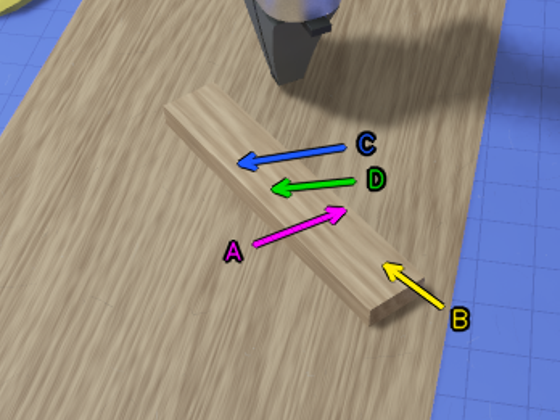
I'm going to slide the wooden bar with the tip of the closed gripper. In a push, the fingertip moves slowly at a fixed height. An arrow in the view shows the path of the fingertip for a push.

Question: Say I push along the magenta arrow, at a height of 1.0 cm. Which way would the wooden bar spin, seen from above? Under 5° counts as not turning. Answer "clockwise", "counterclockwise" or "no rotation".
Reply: counterclockwise
